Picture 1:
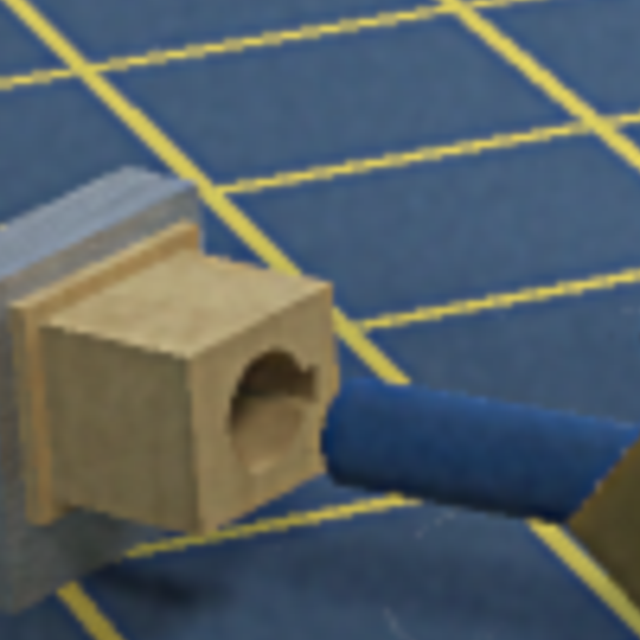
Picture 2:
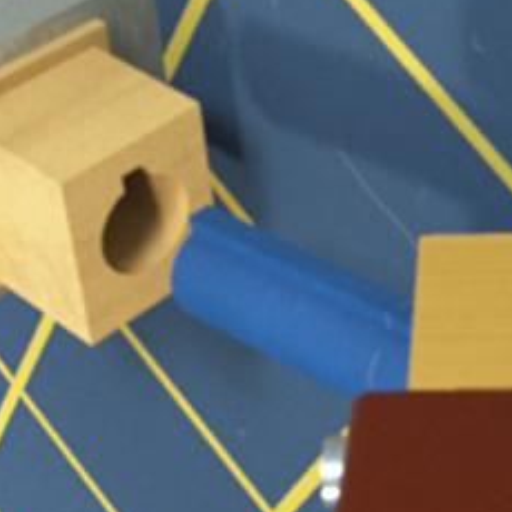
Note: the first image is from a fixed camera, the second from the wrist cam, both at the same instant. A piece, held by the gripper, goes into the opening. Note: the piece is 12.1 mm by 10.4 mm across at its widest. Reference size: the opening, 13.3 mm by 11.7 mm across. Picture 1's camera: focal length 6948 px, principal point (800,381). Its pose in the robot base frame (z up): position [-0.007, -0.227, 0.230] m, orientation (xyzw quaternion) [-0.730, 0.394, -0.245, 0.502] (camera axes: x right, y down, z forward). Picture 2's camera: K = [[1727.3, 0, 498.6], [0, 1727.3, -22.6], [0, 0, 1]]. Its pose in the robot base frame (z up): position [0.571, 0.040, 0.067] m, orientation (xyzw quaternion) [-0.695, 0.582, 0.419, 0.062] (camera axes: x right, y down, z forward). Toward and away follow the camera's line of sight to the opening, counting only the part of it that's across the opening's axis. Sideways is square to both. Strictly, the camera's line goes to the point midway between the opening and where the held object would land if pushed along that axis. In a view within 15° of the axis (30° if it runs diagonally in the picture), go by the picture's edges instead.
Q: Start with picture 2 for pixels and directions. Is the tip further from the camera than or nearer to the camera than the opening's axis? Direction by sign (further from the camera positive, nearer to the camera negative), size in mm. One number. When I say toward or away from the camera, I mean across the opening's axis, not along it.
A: 0.3
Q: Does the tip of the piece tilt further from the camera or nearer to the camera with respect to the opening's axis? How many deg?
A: 5 degrees further
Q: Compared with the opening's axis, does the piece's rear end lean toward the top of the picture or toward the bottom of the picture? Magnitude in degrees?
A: 4 degrees up
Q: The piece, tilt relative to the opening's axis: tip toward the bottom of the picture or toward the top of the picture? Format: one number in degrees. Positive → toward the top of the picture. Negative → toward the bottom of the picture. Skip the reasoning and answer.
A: -4
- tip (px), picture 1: (346,430)
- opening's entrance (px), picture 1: (267,409)
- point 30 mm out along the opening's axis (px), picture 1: (522,471)
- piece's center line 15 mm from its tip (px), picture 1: (484,455)
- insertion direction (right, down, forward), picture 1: [-0.82, -0.19, 0.54]
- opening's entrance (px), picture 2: (145,224)
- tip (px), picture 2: (206,263)
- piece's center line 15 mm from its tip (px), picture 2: (304,313)
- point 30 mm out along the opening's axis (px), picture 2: (343,347)
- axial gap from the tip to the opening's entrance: 9.7 mm
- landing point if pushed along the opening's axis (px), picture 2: (146,225)
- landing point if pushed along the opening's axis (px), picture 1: (265,411)
